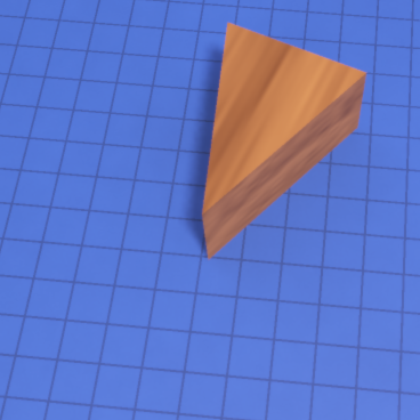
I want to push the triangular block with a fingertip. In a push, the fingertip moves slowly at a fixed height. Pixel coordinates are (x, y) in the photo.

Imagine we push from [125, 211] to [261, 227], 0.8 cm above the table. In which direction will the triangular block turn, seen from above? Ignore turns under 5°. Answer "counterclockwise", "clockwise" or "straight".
counterclockwise
